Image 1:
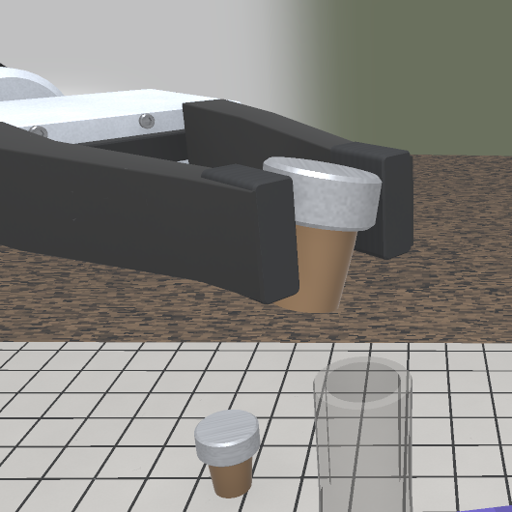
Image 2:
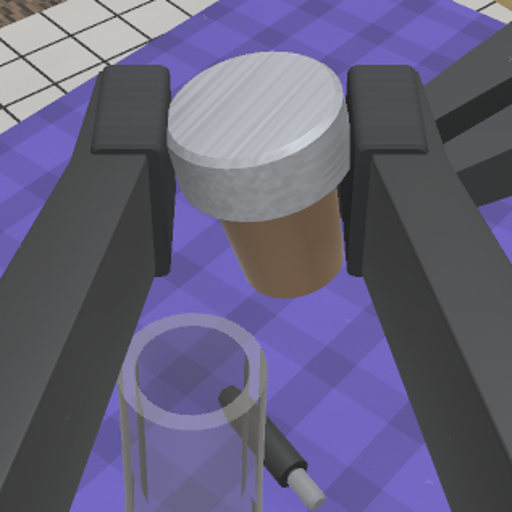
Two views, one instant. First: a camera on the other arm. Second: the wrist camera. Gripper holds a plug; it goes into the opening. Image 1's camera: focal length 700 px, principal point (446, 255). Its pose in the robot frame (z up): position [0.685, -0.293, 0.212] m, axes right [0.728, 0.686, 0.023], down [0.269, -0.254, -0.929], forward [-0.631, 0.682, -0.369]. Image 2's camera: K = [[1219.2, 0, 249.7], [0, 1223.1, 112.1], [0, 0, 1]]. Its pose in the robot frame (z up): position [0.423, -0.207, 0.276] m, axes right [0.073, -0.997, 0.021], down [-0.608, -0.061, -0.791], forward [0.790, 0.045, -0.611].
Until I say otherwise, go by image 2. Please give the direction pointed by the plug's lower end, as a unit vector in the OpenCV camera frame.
[0.22, 0.78, 0.59]
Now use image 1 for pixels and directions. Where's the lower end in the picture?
(304, 301)
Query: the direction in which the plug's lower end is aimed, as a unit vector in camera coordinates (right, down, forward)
[-0.18, 0.96, 0.19]
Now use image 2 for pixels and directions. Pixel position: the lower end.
(293, 261)
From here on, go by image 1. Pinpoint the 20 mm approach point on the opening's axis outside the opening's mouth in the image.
(361, 313)
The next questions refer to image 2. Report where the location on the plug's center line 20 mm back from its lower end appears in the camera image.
(267, 164)
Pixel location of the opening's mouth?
(192, 368)
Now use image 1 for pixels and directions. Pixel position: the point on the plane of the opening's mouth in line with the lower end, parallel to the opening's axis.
(310, 404)
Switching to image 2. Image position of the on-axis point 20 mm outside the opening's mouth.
(191, 287)
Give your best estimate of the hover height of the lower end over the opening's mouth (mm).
28.2
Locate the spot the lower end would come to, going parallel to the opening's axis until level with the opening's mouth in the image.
(286, 379)
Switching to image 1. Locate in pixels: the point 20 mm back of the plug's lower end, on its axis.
(316, 218)
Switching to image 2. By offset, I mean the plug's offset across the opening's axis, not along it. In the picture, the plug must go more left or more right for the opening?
More left
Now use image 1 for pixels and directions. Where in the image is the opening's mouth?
(363, 381)
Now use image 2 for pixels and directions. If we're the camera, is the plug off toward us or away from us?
toward us
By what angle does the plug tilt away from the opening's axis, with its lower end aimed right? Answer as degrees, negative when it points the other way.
14
